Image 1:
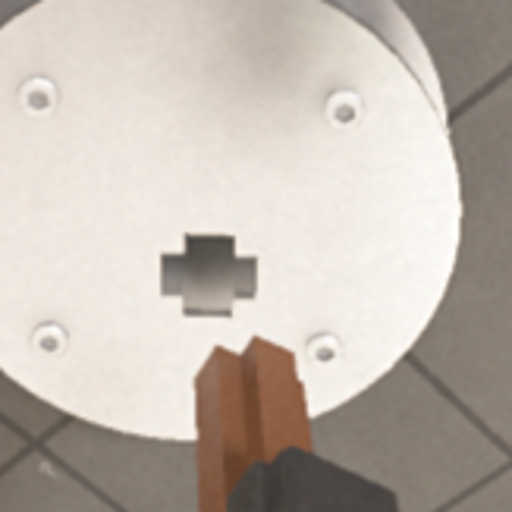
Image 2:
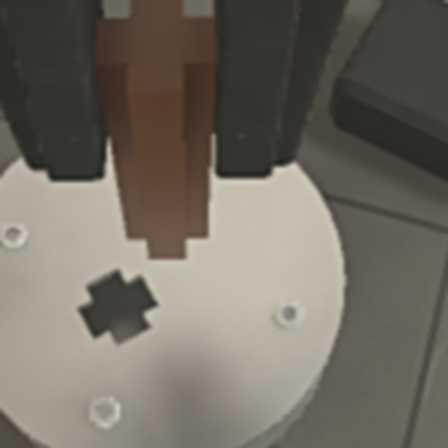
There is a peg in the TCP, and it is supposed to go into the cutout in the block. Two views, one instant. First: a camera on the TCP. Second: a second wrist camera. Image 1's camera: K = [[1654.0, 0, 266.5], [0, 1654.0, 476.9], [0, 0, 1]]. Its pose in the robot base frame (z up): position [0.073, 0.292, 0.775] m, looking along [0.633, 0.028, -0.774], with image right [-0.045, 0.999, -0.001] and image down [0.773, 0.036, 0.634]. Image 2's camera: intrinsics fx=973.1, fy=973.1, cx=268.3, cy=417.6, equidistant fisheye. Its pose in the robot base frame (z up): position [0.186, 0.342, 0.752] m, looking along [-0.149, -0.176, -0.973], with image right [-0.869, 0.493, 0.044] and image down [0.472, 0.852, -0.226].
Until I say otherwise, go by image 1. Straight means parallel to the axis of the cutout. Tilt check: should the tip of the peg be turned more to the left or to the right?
right
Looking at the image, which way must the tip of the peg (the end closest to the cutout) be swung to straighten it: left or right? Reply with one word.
right
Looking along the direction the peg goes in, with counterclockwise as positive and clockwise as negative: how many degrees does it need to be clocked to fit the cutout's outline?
27°
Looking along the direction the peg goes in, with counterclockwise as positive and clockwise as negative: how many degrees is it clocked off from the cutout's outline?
-27°
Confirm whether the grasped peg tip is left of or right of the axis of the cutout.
Right
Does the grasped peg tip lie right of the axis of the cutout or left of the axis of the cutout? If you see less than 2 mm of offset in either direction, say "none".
Right
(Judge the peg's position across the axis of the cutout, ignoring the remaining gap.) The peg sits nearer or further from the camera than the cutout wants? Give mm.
Nearer, 8.0 mm.
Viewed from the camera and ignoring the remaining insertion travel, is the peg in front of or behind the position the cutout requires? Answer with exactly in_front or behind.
in_front
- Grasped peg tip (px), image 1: [249, 380]
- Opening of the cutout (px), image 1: [208, 276]
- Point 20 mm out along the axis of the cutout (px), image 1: [203, 378]
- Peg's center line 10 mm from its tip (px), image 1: [254, 443]
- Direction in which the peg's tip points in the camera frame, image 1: [-0.06, -0.63, 0.77]
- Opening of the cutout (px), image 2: [117, 306]
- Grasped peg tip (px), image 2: [167, 222]
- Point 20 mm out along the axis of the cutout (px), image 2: [102, 256]
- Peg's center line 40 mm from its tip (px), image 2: [156, 48]
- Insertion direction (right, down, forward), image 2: [-0.04, 0.23, 0.97]
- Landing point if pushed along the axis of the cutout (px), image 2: [178, 307]
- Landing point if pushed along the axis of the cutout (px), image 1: [251, 217]
